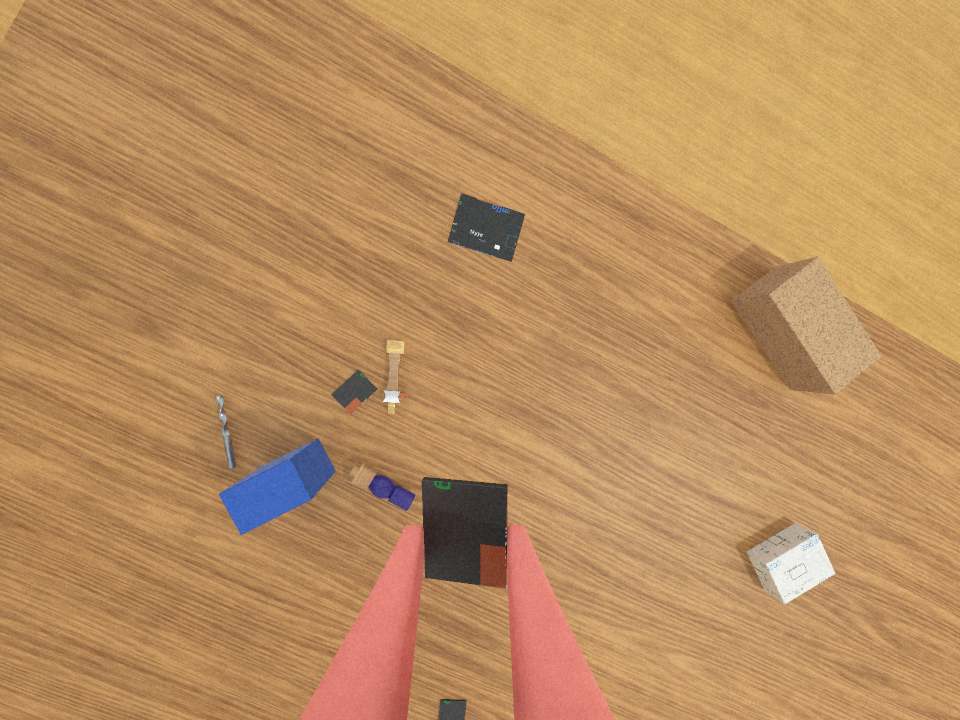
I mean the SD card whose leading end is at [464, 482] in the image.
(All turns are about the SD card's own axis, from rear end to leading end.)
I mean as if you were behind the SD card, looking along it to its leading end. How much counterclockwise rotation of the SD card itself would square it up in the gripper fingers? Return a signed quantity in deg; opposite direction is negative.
-10
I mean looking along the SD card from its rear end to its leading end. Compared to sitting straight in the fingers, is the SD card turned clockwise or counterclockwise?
counterclockwise
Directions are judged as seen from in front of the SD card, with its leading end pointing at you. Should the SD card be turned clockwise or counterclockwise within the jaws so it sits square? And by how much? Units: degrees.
10 degrees counterclockwise
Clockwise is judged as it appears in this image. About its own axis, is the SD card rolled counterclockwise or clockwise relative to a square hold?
clockwise
